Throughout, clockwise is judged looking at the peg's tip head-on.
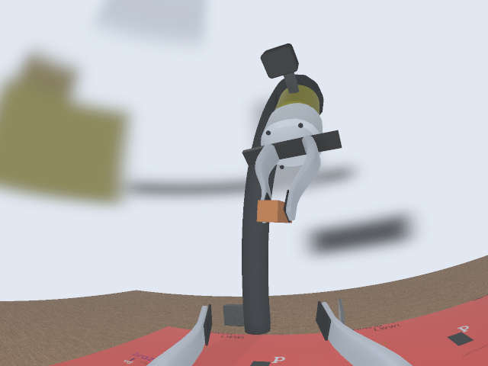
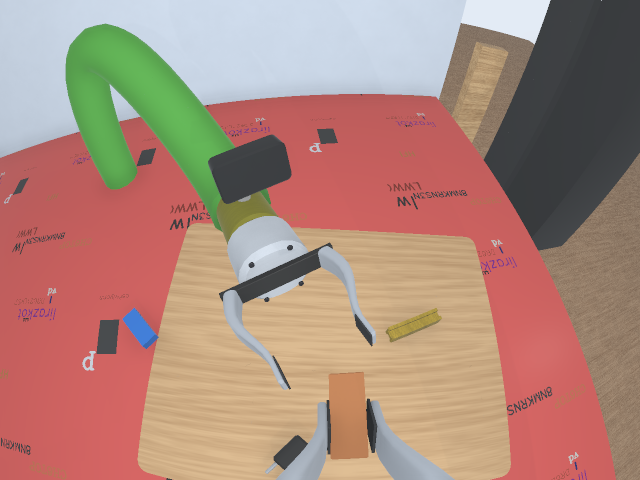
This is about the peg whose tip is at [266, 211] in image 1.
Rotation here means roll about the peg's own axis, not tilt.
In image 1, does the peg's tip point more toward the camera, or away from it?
Toward
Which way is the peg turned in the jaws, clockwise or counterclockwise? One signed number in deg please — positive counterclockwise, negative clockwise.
-7
